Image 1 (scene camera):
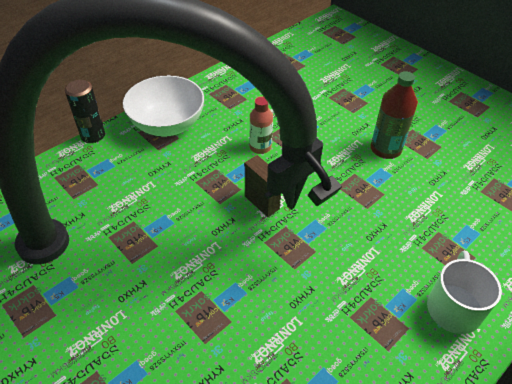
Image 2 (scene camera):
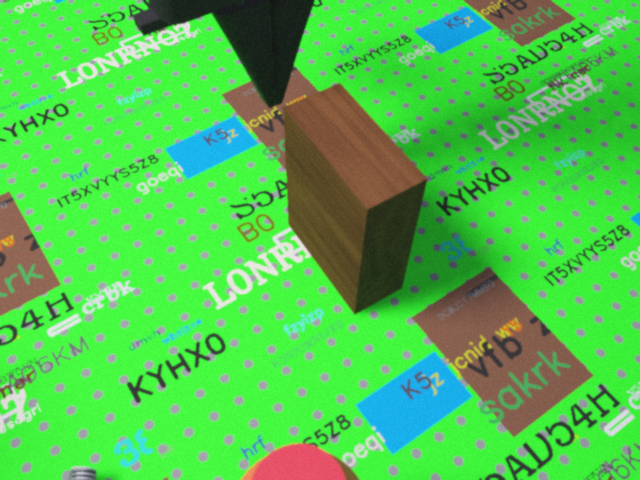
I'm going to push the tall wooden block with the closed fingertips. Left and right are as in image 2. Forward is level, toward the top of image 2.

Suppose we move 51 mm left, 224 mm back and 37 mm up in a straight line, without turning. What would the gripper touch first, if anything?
Nothing
